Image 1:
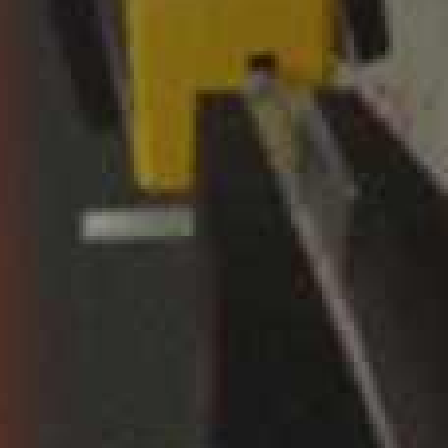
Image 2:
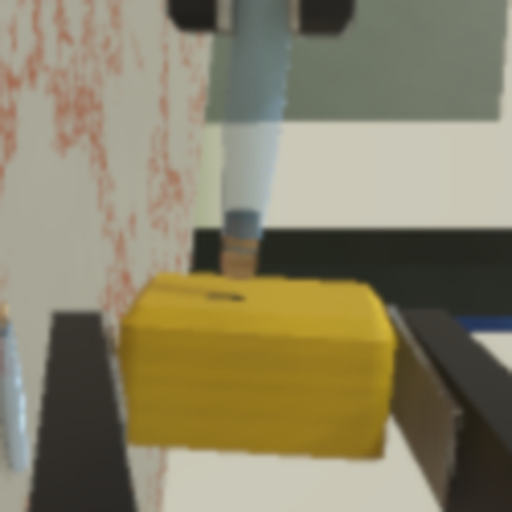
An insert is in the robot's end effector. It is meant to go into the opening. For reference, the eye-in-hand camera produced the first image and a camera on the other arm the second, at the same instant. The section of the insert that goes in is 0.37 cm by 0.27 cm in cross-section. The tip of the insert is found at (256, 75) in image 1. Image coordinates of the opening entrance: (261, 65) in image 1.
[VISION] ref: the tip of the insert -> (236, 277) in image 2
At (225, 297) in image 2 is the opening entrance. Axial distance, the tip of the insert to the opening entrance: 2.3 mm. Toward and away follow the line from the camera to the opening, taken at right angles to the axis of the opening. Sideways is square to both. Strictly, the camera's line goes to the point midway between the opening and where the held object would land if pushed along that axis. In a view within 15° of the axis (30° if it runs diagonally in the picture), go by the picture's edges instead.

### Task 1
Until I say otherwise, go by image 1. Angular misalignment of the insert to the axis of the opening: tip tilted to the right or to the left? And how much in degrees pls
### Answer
1° right
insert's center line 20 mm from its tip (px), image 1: (267, 117)
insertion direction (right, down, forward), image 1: [0.01, -0.26, 0.97]
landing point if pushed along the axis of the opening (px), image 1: (254, 70)
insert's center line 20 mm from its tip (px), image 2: (253, 113)
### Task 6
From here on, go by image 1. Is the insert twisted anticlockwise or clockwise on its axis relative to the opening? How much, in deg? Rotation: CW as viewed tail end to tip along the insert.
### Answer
Hard to tell from this view: somewhere between 19° clockwise and 22° anticlockwise. A closer look or another angle would help.
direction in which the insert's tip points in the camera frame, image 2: [-0.08, 0.99, 0.15]
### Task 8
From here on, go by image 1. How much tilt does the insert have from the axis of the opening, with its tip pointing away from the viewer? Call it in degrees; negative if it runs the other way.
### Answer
+5
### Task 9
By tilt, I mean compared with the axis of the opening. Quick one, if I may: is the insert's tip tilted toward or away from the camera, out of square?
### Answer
Away
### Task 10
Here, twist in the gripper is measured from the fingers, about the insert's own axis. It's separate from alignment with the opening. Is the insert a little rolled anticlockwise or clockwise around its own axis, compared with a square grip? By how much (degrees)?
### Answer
Unclear from this view: probably between 19° clockwise and 22° anticlockwise. A closer look or another angle would help.
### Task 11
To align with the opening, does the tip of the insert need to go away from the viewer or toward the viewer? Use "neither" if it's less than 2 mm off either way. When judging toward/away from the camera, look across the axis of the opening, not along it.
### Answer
neither
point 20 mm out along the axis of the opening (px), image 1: (280, 114)
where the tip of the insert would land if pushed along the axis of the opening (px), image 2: (235, 296)
